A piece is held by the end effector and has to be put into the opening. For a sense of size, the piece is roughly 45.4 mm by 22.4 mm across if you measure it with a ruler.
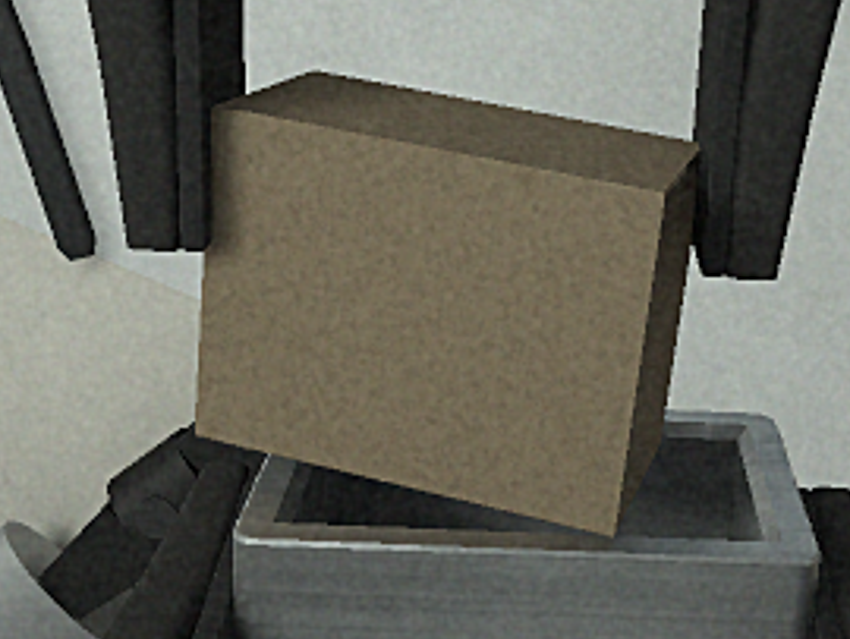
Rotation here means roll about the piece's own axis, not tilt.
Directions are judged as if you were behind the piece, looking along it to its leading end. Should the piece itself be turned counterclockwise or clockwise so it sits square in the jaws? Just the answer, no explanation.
counterclockwise
